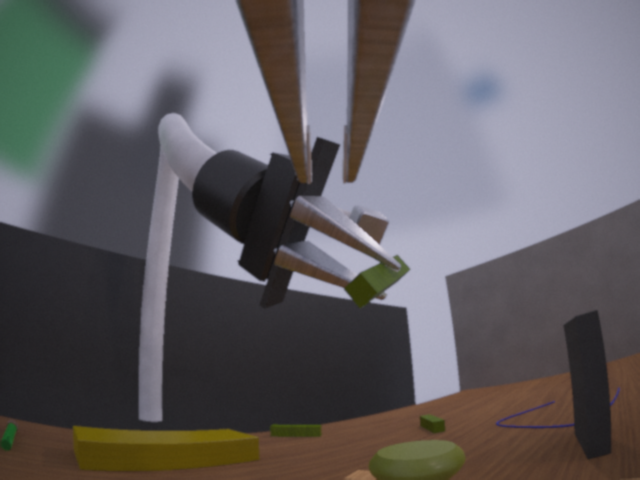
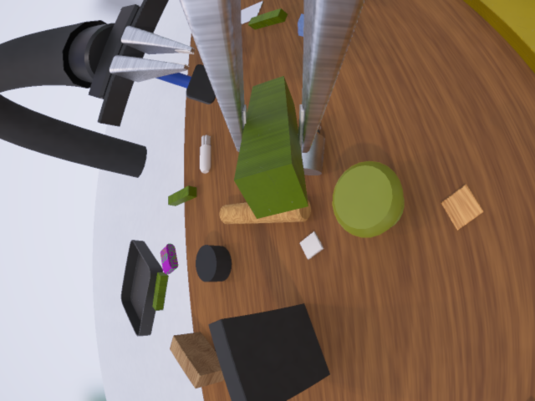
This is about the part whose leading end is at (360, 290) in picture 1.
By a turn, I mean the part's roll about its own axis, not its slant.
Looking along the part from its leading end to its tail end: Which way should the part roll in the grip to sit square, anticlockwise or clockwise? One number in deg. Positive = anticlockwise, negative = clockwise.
20
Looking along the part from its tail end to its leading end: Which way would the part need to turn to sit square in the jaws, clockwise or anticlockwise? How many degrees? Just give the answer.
20° clockwise
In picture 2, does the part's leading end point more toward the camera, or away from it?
Away
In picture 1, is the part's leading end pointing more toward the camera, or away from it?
Toward
